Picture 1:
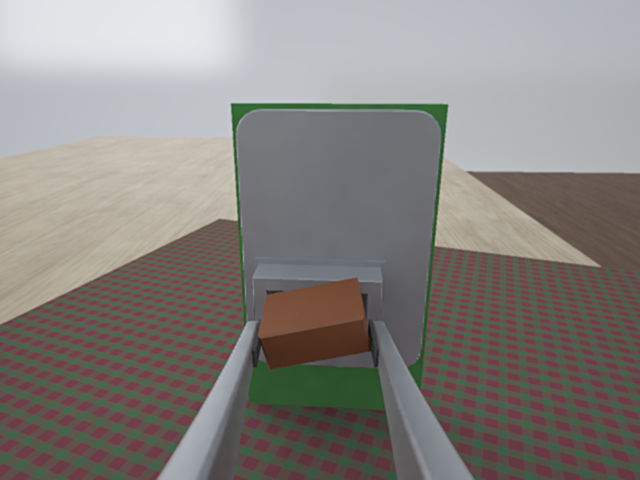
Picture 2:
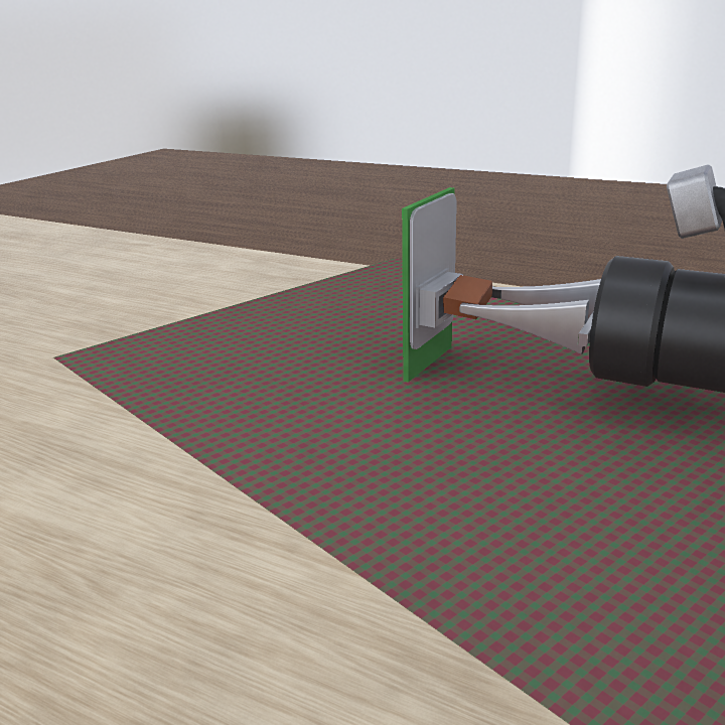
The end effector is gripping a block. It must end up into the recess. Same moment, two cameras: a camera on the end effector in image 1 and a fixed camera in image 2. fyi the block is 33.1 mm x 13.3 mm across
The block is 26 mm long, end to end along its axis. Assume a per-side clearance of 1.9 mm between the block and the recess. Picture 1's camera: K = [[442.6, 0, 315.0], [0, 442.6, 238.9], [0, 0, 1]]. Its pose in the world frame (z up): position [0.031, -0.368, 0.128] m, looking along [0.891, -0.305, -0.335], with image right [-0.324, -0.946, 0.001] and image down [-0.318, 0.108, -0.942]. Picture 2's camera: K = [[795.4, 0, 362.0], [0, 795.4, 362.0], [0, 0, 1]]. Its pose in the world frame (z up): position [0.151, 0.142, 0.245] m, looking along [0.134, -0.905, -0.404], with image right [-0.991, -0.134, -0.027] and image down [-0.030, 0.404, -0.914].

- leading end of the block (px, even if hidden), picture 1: (315, 300)
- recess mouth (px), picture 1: (316, 312)
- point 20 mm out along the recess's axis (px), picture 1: (312, 343)
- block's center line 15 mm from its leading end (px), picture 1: (315, 324)
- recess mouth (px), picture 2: (449, 300)
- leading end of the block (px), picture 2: (451, 293)
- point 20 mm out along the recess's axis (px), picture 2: (474, 304)
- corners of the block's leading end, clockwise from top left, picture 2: (459, 275), (459, 289), (443, 311), (443, 297)
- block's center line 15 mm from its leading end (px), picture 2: (470, 297)
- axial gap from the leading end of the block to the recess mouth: 1.4 mm
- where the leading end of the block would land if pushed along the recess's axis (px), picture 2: (449, 293)
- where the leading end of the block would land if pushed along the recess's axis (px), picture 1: (315, 299)
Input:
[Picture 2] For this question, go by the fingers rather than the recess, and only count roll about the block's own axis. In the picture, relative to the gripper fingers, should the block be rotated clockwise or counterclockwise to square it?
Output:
It should be rotated clockwise.
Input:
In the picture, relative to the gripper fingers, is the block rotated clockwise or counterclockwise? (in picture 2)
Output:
It's rotated counterclockwise.
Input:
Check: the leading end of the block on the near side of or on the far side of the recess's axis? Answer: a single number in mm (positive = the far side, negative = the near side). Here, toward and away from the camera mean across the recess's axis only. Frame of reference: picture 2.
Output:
-2.3
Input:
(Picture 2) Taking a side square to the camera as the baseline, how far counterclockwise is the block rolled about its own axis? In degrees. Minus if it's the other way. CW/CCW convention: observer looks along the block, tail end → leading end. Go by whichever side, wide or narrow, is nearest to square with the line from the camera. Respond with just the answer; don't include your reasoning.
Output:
34
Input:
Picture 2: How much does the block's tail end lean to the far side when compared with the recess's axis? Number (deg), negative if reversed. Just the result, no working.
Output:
5
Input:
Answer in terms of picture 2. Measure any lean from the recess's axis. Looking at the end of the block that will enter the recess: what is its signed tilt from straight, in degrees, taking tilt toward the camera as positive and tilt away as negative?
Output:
5°
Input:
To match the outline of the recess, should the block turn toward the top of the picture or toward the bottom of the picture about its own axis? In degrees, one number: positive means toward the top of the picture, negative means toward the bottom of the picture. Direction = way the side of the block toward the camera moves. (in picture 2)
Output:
13
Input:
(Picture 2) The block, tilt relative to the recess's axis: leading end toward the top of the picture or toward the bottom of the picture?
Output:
up
